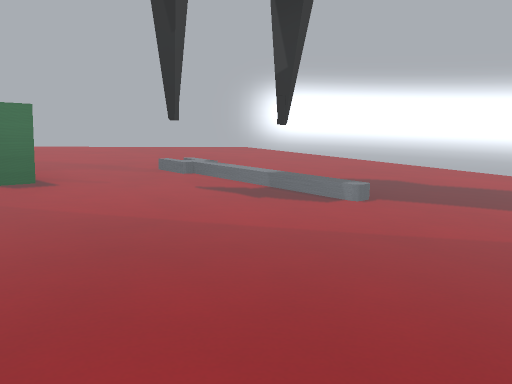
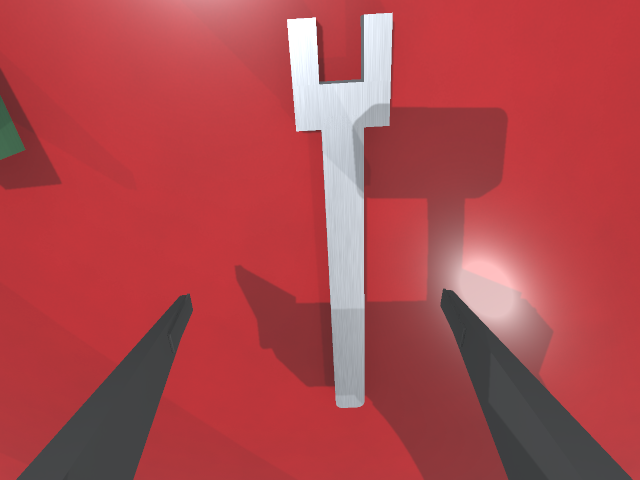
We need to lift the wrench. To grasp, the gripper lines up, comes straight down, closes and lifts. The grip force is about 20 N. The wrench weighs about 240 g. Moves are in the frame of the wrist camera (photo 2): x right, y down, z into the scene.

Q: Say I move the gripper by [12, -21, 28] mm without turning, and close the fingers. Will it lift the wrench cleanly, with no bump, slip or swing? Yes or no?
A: Yes

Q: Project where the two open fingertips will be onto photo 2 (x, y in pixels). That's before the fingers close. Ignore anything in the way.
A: [240, 243] and [447, 240]
